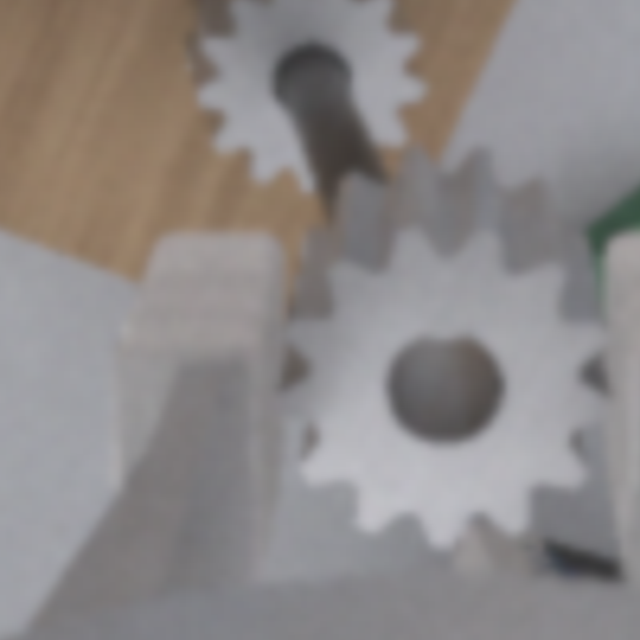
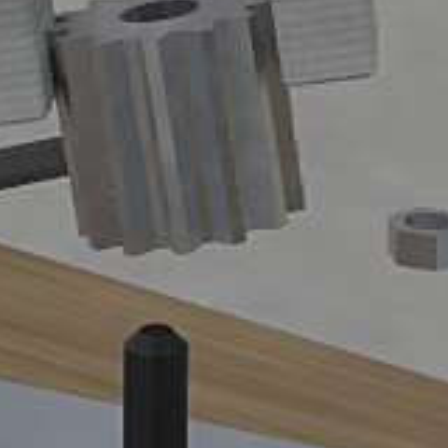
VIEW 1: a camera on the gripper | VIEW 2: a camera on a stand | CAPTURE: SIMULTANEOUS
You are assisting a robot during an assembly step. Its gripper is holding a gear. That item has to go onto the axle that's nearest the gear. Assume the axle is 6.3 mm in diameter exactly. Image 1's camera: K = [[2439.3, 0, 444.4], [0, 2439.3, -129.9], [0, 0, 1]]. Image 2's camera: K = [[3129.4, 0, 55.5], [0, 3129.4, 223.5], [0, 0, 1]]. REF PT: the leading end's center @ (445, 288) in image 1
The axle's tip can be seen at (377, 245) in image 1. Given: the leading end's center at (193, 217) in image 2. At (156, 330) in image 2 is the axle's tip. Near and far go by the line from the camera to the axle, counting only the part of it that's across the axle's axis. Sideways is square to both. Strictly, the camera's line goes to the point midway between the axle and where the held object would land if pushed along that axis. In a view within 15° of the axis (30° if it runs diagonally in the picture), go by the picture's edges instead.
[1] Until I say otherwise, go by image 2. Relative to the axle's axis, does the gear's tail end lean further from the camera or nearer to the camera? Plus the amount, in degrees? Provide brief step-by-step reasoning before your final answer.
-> If it were straight, the gear would be seen about 69° from end-on
It's seen about 73° from end-on
Its tail end leans 73 - 69 = 4° further from the camera, so its leading end points nearer to the camera
Final answer: further, 4°
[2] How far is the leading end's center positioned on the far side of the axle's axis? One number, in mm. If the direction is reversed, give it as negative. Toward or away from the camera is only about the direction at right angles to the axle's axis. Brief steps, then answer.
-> Image 2: leading end at (193, 217), axle at (156, 330)
Image 1: leading end at (445, 288), axle at (377, 245)
Let g be the gap along the axis, d the offset away from image 2's camera, and s the offset to the right in image 2
s ≈ 3.4 mm
In image 2 it looks 10.8 mm out along the axis: 0.92 g + 0.39 d = 10.8
In image 1 it looks 4.7 mm out along the axis: 0.37 g - 0.89 d + 0.28 s = 4.7
Solving: g = 11.5 mm, d = 0.6 mm
Final answer: 0.6
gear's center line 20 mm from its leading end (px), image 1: (445, 385)
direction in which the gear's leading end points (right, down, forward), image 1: [0.00, -0.15, 0.99]
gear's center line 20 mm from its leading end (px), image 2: (160, 15)
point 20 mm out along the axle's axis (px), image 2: (157, 135)
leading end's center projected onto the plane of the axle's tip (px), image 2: (191, 328)
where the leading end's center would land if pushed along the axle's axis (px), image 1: (420, 234)
